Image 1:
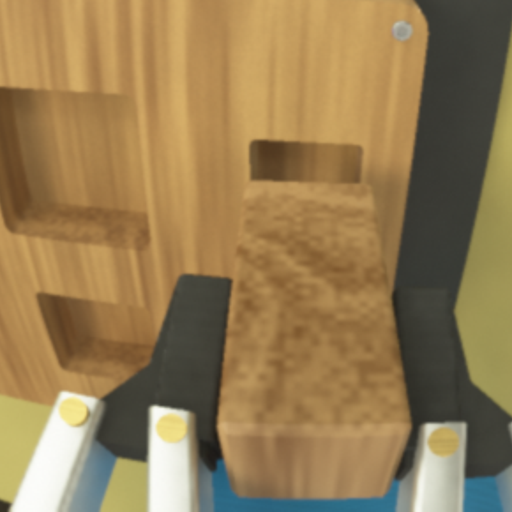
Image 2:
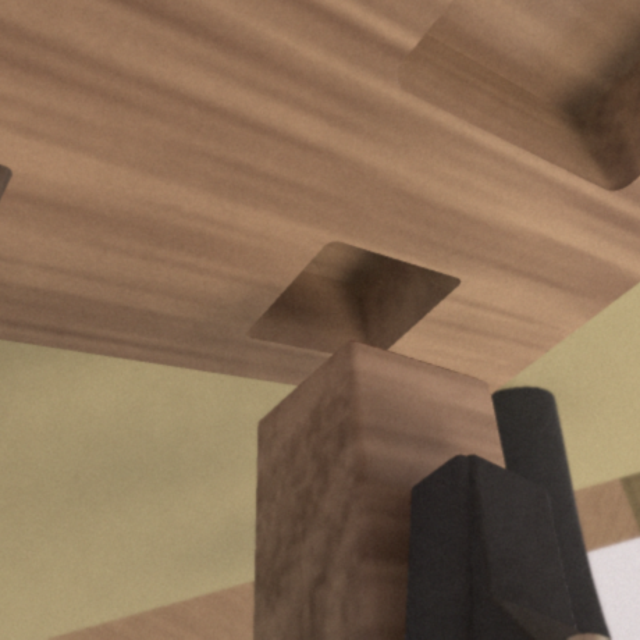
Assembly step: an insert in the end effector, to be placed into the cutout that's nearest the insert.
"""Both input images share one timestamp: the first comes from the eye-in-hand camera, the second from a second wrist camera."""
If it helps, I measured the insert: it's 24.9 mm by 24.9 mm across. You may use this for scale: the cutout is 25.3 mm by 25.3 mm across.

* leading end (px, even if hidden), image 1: (307, 226)
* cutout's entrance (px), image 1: (304, 190)
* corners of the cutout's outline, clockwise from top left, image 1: (249, 138), (364, 144), (355, 237), (250, 231)
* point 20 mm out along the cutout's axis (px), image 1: (301, 243)
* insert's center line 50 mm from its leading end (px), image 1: (312, 448)
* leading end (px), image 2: (372, 397)
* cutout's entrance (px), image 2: (355, 308)
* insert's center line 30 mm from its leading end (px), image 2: (392, 615)
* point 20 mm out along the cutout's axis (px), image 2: (378, 422)
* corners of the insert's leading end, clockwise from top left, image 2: (265, 415), (351, 339), (479, 378), (389, 443)
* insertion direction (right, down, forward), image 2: [-0.24, -0.78, 0.58]
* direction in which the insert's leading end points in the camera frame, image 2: [-0.14, -0.77, 0.62]
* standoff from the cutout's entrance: 15.2 mm
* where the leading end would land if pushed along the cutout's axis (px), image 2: (355, 312)
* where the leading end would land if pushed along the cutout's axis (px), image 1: (309, 188)

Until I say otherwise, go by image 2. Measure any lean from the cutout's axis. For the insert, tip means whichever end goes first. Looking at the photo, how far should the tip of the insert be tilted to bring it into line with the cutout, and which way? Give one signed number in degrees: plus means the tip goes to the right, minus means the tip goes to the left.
-6°

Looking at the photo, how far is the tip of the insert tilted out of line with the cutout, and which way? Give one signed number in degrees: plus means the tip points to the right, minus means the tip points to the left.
6°

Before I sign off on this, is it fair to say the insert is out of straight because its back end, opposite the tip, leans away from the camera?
No

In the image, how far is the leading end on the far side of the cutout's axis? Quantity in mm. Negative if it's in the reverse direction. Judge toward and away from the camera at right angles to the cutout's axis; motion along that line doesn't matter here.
1.3
